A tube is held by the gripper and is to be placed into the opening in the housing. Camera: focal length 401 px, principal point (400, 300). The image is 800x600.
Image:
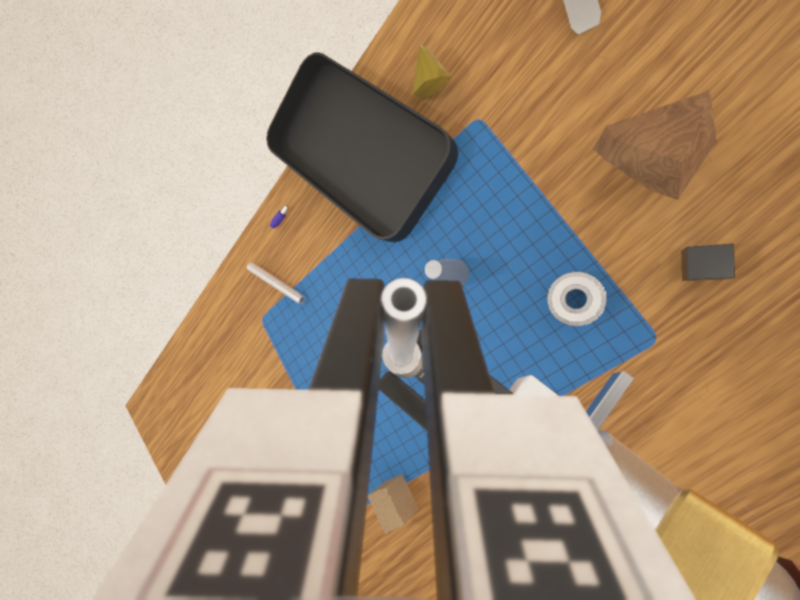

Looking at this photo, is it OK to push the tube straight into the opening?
Not yet. Tilt the tube's back end 6° to the left, pivoting on its tip. Then push it straight in.
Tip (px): (401, 354)
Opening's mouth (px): (401, 354)
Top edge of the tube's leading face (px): (401, 343)
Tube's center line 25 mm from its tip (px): (401, 345)
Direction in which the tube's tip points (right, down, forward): [0.00, 0.28, 0.96]
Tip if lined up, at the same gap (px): (401, 354)
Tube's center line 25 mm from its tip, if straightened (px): (395, 346)
